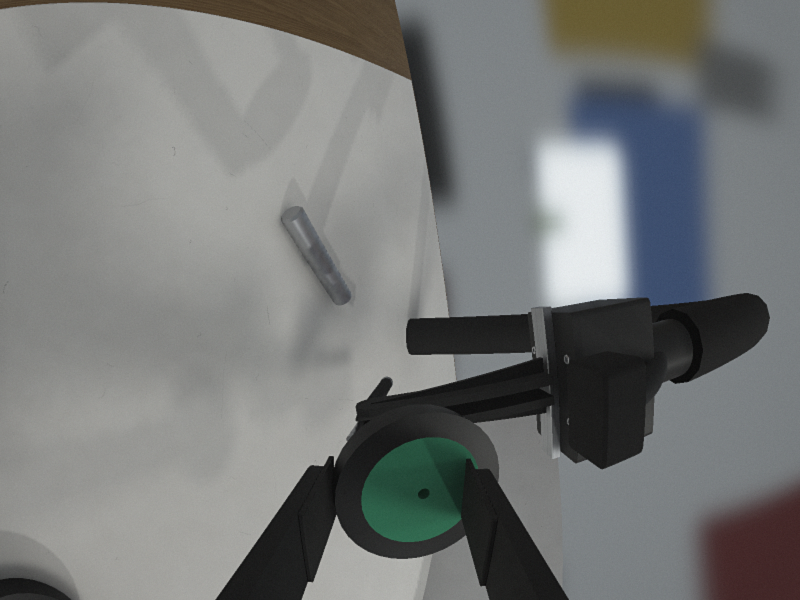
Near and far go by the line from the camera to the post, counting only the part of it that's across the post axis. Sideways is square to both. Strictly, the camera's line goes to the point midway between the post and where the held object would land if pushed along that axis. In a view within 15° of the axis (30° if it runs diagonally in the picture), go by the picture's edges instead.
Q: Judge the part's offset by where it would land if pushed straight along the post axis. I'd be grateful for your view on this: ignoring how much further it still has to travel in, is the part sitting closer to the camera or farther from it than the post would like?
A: closer
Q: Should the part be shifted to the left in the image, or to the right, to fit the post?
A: It should be shifted to the left.
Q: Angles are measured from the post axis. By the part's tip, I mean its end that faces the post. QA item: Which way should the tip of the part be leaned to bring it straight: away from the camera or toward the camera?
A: The tip should be leaned 8° toward the camera.
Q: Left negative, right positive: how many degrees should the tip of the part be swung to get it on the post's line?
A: 21°
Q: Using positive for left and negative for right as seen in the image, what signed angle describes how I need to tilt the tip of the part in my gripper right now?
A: -21°
